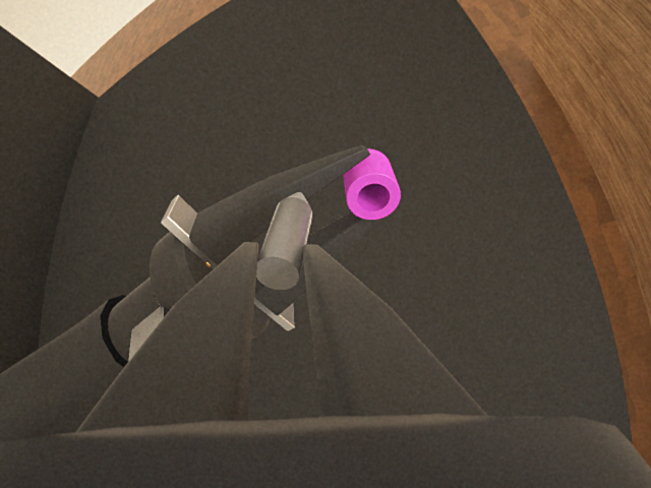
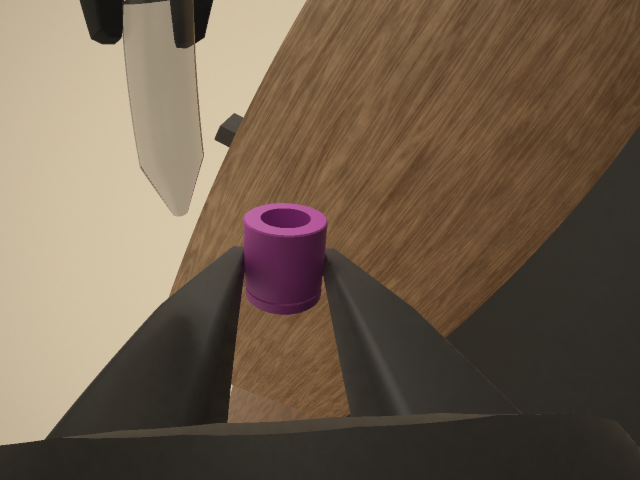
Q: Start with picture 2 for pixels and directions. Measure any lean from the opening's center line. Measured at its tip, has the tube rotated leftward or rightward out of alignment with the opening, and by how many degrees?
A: Rightward, 4.4°

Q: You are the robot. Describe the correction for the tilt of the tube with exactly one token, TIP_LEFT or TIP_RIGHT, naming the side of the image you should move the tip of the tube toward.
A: TIP_LEFT

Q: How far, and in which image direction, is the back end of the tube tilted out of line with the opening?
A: 4.4° to the left

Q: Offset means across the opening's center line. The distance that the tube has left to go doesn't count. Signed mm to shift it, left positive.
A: -28 mm

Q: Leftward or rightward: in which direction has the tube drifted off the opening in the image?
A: Leftward

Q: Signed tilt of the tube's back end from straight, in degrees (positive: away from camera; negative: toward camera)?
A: -5.4°

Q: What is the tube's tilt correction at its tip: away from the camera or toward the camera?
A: The tip needs 5.4° toward the camera.

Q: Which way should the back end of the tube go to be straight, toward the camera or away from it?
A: Away from the camera, by 5.4°.

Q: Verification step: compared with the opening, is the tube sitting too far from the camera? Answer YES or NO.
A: NO

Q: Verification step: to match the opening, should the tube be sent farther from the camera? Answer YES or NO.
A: YES

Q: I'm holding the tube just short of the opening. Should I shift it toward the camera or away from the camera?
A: I should shift it away from the camera.
